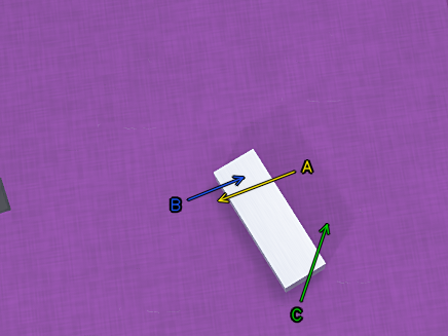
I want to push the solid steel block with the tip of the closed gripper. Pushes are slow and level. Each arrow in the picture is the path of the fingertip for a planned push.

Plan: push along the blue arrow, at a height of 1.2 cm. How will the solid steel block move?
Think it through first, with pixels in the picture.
The push goes from [188, 199] to [242, 177].
In the picture, it goes mostly right.
The center of mass is at [269, 221].
The push's line passes above the center of mass.
Pushing right, above the center of mass, turns it clockwise.
Answer: It slides, and turns clockwise by about 20° (seen from above).
